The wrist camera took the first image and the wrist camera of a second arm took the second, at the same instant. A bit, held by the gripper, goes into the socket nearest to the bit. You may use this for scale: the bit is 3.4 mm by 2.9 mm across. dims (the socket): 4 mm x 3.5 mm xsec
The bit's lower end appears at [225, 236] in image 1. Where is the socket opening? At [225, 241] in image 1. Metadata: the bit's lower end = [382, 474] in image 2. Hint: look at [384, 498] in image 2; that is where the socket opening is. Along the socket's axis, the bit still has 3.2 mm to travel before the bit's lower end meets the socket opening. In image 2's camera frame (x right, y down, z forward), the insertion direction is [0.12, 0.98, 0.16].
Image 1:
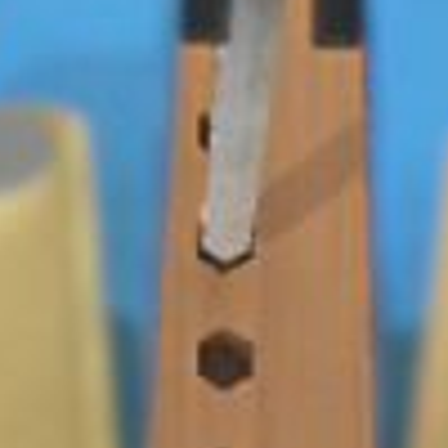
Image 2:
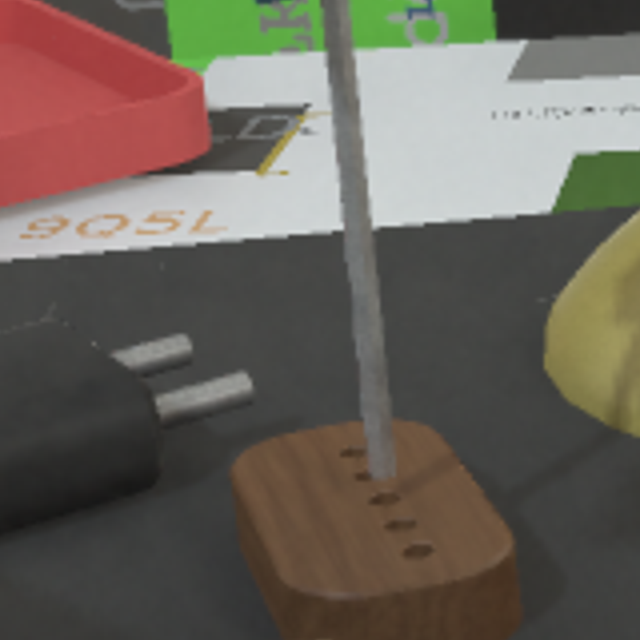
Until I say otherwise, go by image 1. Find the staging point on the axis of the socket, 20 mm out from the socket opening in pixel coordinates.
[232, 133]

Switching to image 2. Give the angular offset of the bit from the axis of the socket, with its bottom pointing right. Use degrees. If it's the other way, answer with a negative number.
-1

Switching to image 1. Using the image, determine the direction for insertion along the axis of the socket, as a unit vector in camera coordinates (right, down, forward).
[-0.02, 0.51, 0.86]

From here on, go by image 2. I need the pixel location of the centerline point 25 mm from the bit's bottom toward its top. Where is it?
[361, 266]

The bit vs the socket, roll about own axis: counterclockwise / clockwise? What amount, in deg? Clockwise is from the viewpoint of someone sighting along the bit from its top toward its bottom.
2 deg clockwise

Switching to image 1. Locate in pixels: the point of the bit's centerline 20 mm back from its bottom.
[238, 133]

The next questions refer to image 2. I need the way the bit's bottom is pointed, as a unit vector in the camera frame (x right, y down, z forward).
[0.10, 0.98, 0.18]

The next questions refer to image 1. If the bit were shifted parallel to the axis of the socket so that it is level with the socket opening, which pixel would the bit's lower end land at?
[224, 251]

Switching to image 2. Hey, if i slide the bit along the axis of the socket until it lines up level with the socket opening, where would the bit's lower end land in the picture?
[385, 500]

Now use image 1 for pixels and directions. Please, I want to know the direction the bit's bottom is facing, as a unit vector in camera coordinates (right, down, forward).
[-0.03, 0.49, 0.87]

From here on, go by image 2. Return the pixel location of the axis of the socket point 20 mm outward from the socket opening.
[364, 332]

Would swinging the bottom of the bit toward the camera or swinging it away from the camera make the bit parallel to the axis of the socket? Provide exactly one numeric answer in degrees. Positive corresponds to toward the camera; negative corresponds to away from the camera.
1

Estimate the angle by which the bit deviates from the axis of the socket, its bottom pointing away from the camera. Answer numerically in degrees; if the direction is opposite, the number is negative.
1

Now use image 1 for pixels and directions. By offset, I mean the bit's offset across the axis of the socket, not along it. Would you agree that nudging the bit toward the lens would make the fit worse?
Yes

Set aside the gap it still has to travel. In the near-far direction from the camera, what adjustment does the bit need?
Move it farther from the camera.
